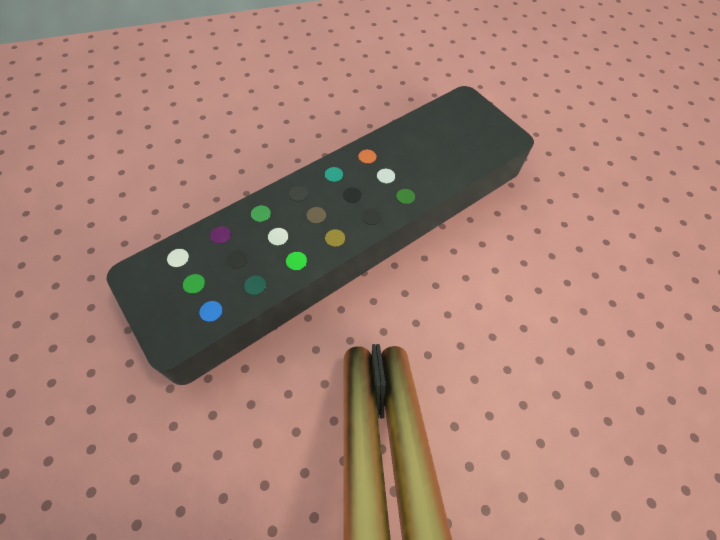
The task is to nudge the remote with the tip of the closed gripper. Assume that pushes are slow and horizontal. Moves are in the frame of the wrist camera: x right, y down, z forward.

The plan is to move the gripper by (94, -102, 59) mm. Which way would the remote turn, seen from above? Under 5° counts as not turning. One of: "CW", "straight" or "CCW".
straight

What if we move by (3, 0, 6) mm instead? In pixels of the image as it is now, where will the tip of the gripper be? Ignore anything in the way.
(385, 356)
